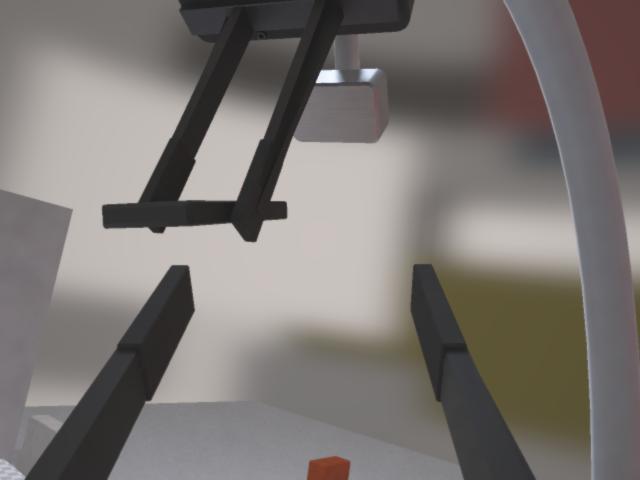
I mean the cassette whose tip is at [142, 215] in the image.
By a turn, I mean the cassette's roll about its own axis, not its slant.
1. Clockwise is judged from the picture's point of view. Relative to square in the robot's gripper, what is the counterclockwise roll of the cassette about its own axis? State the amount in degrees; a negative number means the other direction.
6
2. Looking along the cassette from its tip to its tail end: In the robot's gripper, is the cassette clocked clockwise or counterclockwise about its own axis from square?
counterclockwise
